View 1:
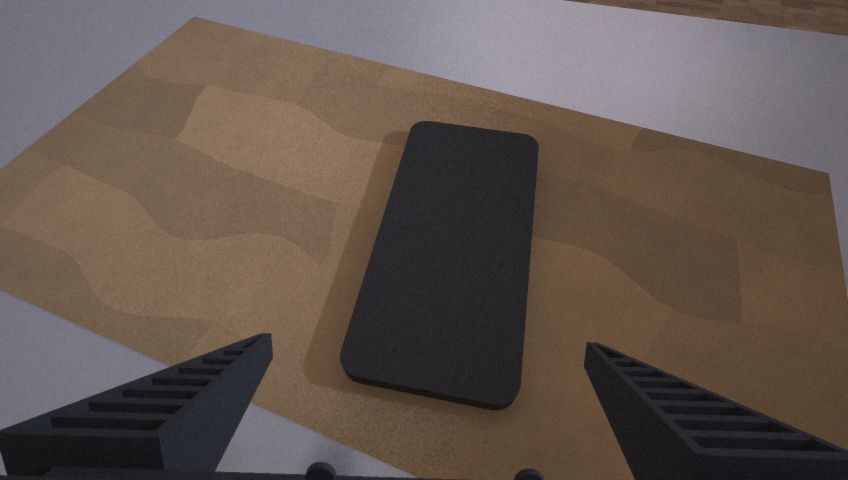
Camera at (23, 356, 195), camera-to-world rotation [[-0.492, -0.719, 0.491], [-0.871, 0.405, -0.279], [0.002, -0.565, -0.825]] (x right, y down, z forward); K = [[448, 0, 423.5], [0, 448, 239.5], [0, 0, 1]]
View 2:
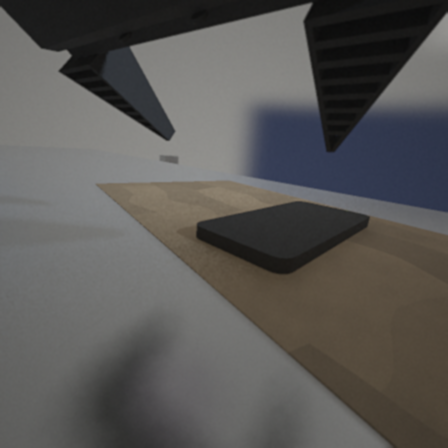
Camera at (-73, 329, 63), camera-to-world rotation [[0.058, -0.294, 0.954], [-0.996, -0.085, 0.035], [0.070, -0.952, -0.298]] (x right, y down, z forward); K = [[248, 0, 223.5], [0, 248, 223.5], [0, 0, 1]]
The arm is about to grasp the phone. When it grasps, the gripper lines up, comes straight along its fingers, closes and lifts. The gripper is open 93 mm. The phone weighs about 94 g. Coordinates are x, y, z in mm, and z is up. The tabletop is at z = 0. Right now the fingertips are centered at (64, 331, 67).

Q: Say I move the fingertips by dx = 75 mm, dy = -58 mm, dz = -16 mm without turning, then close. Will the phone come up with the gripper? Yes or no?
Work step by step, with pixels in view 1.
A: Open fingertips: (353, 157) and (562, 162)
Their height above the table: 50 mm
Way in: clear.
Between the pads: nothing. They close 49 mm to the side of it.
Answer: No

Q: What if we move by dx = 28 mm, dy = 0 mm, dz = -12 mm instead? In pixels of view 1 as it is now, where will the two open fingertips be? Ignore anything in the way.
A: (255, 291) and (520, 298)

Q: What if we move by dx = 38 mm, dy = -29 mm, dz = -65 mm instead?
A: (342, 301) and (537, 306)
